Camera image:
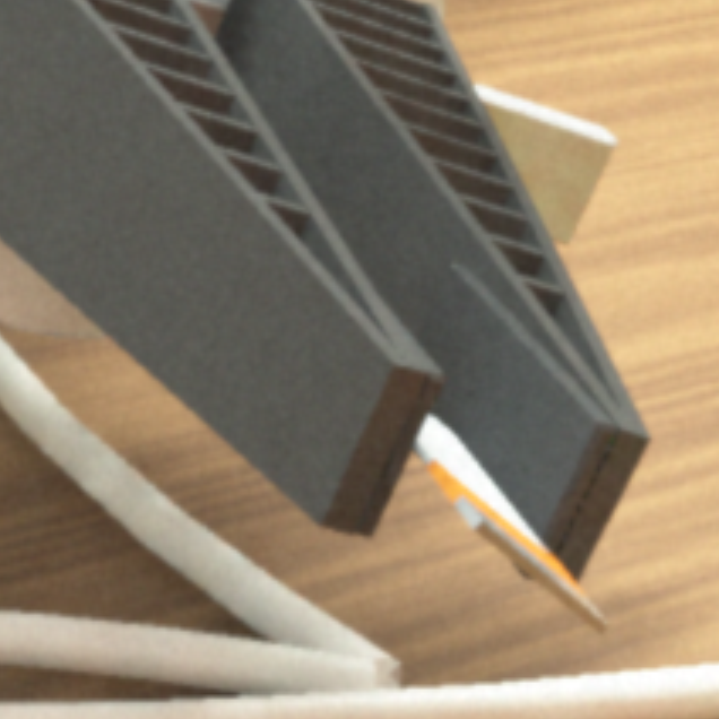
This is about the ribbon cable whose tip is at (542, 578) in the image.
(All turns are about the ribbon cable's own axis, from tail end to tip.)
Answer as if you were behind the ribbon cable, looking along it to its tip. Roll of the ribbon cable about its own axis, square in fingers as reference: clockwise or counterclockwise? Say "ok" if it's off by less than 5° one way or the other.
counterclockwise
